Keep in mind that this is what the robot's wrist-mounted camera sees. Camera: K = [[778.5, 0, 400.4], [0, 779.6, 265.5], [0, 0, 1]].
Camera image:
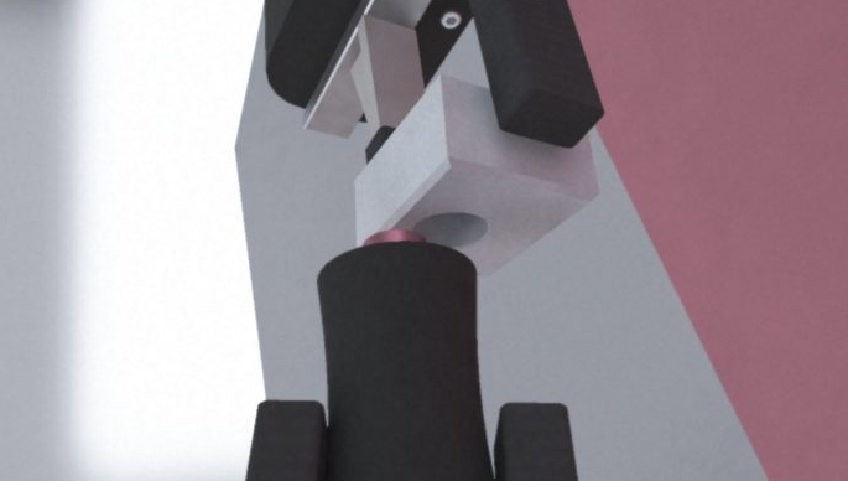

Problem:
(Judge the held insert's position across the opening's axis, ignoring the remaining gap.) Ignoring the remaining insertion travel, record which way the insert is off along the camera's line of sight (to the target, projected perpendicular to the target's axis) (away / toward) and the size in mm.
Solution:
Toward, 2.8 mm

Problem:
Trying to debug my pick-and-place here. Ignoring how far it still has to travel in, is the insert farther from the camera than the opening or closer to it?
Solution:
Closer

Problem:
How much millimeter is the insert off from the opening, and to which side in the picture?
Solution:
9.2 mm to the left

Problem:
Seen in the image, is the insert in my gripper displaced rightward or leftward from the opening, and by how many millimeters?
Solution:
Leftward, 9.2 mm

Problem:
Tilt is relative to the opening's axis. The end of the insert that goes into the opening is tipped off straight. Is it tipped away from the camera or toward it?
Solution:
away
